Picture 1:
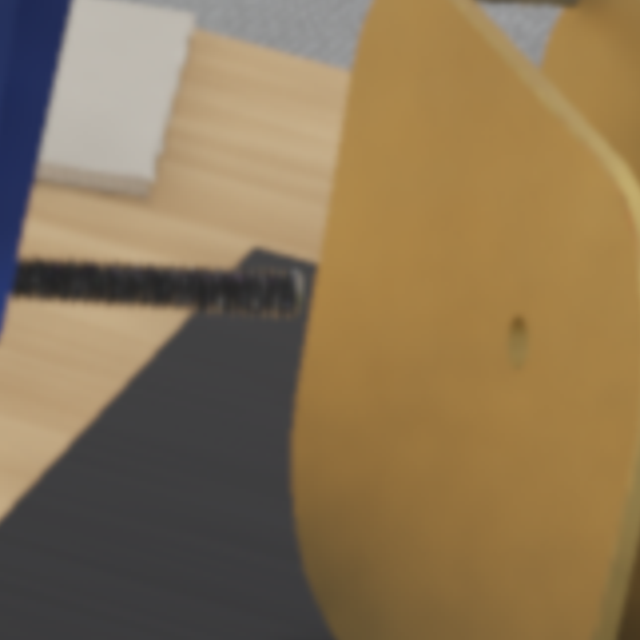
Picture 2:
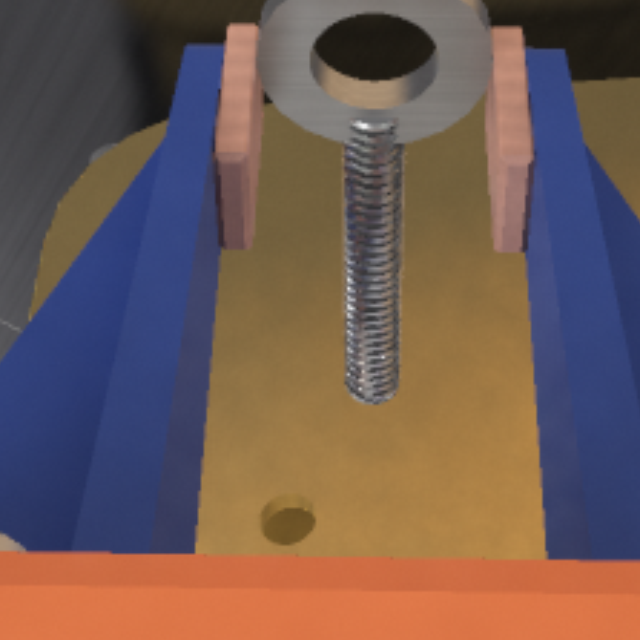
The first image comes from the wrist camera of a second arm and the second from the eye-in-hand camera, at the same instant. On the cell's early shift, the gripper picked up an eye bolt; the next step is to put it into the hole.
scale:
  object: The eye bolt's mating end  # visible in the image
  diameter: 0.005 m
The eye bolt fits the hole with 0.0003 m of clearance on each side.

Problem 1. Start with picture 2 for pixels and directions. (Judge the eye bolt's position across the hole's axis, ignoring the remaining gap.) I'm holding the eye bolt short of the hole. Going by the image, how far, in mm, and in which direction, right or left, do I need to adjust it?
10.2 mm, left
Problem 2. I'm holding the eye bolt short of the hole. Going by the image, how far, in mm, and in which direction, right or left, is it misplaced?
10.2 mm, right
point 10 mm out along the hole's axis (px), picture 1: [425, 341]
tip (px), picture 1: [297, 294]
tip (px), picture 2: [372, 383]
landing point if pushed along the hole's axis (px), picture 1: [484, 298]
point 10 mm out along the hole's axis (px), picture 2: [272, 458]
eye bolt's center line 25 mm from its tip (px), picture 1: [51, 280]
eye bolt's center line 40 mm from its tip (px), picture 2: [374, 48]
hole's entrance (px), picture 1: [518, 342]
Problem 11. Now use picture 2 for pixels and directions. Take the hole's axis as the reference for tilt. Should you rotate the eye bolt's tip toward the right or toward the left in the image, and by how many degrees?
Toward the right, 6°
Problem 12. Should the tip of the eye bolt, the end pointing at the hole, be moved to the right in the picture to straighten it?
Yes
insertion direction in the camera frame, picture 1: [0.94, 0.01, 0.35]
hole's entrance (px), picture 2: [287, 519]
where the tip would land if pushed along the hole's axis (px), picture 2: [395, 513]
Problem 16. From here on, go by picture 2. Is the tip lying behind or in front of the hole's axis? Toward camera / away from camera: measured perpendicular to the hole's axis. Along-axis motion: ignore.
in front
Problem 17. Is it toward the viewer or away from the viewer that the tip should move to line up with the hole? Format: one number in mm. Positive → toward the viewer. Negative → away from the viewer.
-2.1
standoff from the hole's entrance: 20.4 mm
